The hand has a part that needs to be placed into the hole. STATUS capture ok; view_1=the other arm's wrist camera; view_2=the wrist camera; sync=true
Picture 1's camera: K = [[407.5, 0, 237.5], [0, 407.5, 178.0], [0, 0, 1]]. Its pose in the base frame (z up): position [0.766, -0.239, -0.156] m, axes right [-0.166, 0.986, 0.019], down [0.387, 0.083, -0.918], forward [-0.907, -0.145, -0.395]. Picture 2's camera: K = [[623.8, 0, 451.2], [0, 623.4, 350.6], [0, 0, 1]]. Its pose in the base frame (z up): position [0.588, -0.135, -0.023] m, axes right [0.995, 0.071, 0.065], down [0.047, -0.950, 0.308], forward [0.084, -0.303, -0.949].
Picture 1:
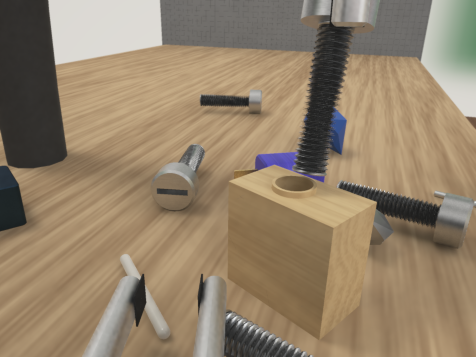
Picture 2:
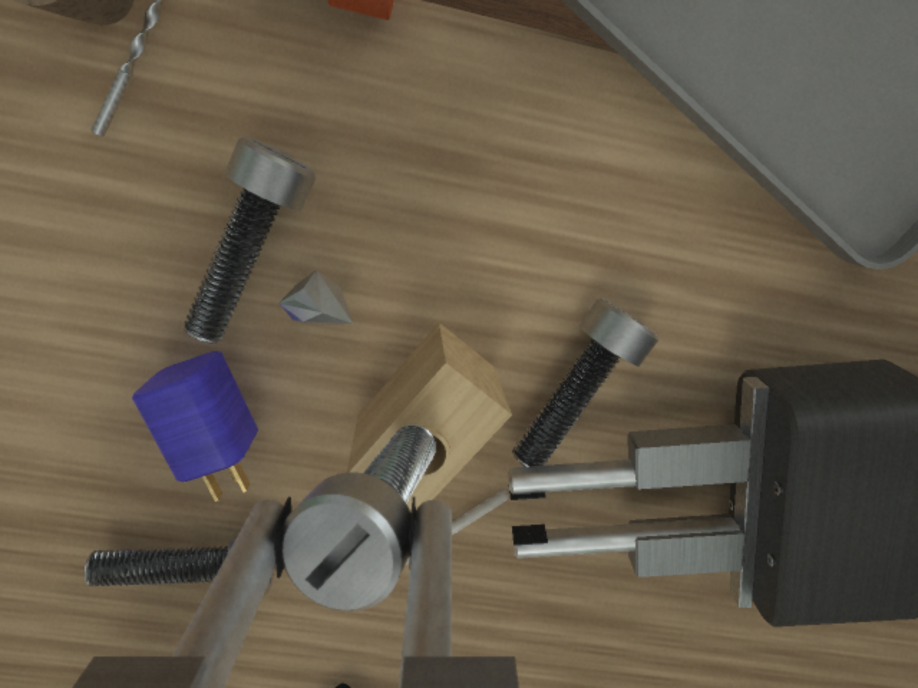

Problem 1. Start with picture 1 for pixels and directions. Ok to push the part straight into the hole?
No. Swing the part's back end 5 degrees left and 14 degrees towards the camera, pivoting on its tip. Shift the part 6.1 mm left and 3.4 mm towards the camera. Then slide it straight in.
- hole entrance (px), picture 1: (294, 183)
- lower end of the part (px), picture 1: (309, 172)
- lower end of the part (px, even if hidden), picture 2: (414, 444)
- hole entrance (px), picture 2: (423, 454)
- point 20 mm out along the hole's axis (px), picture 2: (424, 482)
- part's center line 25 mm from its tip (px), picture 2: (396, 471)
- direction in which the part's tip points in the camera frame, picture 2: [0.18, -0.19, 0.96]
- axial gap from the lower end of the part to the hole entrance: 4.3 mm
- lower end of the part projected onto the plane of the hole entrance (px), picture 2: (414, 439)
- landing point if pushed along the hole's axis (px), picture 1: (308, 181)

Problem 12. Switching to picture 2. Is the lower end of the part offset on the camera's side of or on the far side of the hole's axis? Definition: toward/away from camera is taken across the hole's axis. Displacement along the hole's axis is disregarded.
camera's side
